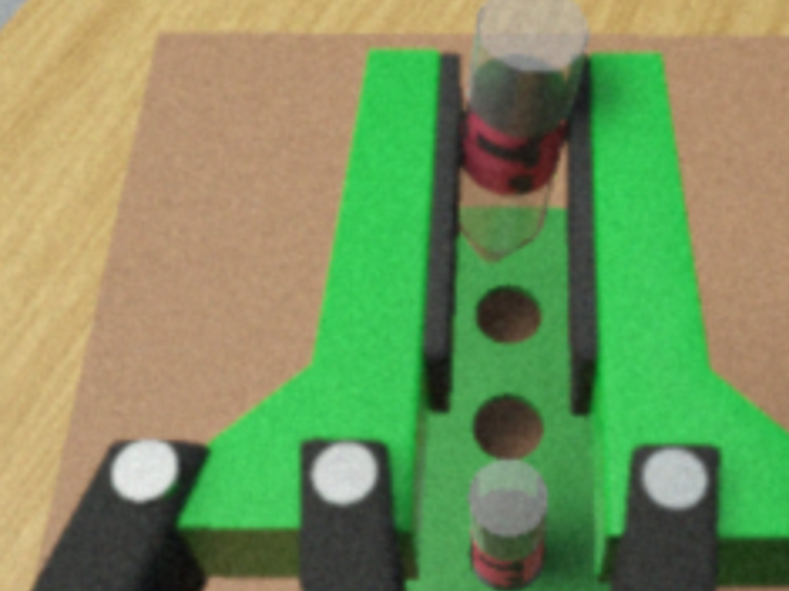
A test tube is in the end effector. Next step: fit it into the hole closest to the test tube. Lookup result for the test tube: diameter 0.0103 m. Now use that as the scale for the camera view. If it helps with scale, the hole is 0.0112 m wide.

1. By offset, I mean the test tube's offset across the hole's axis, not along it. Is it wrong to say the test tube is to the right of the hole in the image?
Yes
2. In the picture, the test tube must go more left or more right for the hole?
More right
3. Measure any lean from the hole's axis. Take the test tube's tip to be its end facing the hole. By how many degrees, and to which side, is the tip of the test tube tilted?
6° to the left
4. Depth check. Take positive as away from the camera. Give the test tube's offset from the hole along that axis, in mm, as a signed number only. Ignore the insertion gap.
-5
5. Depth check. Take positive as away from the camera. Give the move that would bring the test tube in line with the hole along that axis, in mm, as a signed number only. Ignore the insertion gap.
+5
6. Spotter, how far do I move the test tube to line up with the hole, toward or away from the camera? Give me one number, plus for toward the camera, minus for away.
-5 mm
